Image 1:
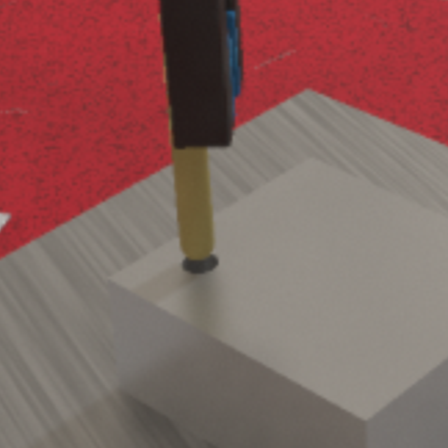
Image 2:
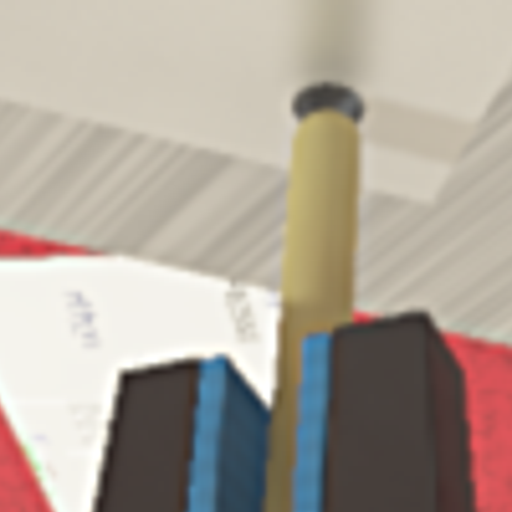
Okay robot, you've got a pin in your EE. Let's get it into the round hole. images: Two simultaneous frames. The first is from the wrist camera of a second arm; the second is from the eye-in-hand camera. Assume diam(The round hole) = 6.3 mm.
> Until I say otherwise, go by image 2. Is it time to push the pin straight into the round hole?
Yes. It's lined up and straight, so guide it straight in.
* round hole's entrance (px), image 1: (200, 263)
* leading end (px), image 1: (198, 257)
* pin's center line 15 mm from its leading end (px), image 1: (192, 180)
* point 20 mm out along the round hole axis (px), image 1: (191, 160)
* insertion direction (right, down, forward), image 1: [0.02, 0.92, 0.38]
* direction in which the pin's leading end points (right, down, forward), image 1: [0.02, 0.93, 0.38]
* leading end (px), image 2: (328, 119)
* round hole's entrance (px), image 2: (328, 108)
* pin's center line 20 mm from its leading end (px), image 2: (316, 311)
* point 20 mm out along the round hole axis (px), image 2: (316, 296)
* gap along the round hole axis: 1.2 mm
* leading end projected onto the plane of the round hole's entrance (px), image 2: (329, 109)
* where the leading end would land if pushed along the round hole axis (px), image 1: (199, 263)
